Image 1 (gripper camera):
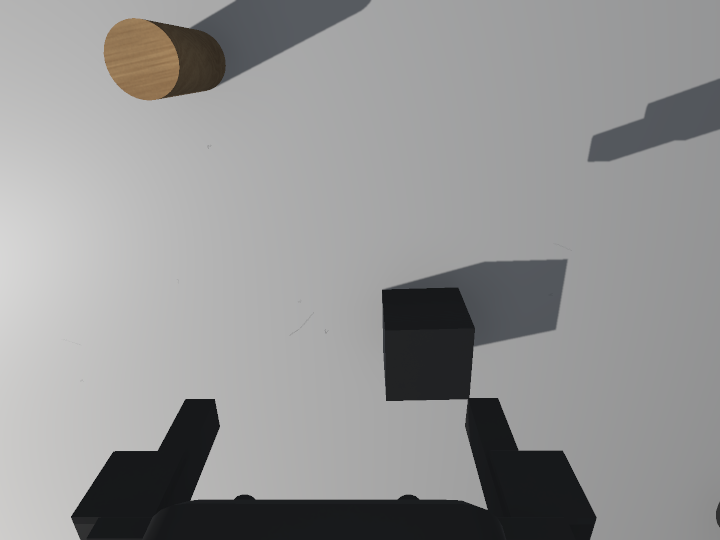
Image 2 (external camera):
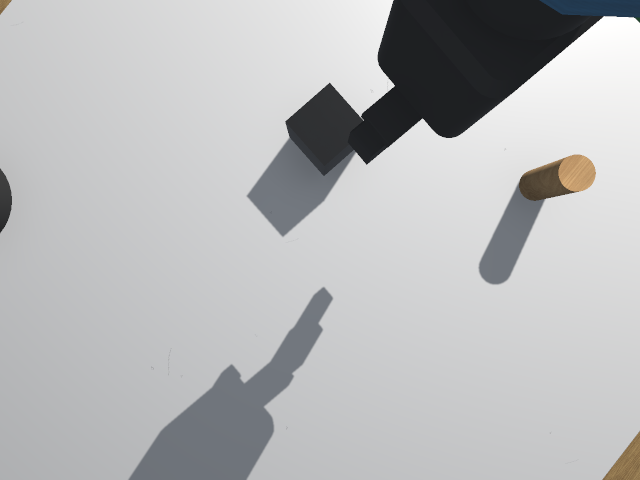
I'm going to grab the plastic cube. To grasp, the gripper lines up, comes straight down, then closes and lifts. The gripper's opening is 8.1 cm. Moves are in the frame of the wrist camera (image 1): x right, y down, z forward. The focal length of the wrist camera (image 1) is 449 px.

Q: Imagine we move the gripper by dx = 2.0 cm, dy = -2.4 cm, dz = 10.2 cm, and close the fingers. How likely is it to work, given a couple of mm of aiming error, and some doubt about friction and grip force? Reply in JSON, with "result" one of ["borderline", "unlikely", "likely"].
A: {"result": "unlikely"}
